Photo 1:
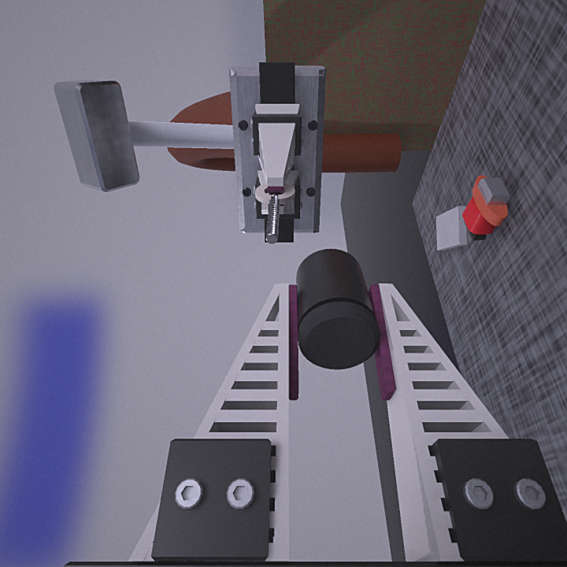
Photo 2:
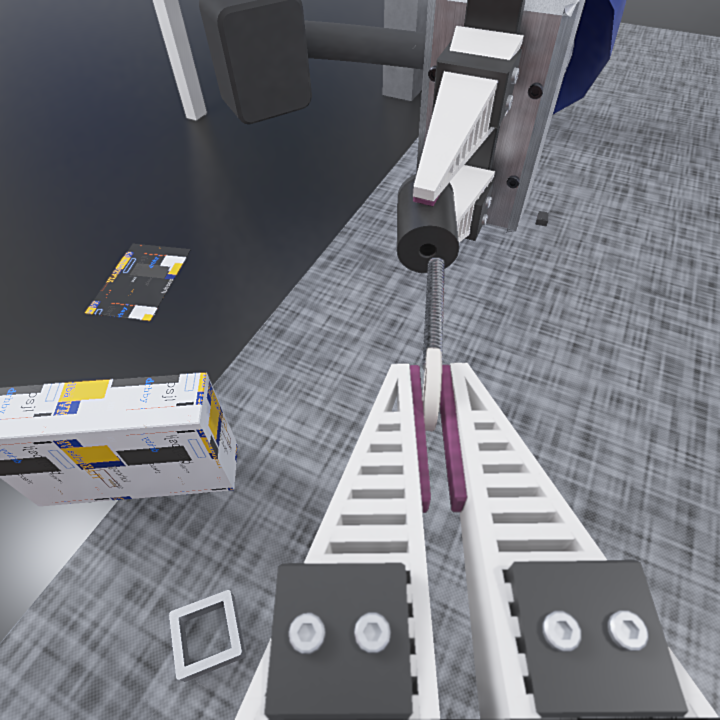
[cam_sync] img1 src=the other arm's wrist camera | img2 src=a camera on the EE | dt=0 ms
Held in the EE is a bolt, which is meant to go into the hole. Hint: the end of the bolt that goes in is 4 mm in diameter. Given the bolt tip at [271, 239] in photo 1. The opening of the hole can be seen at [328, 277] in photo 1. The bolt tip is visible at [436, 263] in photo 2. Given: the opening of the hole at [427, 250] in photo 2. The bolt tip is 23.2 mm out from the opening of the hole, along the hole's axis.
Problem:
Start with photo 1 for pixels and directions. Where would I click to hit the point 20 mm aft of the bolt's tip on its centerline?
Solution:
[273, 211]
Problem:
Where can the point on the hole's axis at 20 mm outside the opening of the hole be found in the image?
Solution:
[323, 243]
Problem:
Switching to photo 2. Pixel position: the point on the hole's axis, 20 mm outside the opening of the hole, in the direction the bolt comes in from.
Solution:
[430, 301]
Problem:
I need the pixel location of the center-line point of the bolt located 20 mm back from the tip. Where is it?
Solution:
[433, 329]
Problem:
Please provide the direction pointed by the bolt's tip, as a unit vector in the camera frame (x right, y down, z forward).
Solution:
[0.11, -0.80, 0.59]
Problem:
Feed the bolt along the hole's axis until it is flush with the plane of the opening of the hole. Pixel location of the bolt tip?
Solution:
[432, 202]
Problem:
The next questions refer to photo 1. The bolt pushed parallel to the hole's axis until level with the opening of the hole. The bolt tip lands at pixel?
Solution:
[268, 277]
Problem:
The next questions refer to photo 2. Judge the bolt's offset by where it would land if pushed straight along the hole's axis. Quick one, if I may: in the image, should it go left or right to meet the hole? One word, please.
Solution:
left
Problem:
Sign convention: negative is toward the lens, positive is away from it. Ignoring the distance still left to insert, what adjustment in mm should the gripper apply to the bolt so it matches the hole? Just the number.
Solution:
16.3
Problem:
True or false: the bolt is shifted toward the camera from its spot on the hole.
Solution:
True
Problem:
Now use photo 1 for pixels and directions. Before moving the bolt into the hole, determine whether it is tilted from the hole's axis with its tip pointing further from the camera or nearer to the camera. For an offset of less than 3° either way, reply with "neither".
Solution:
further
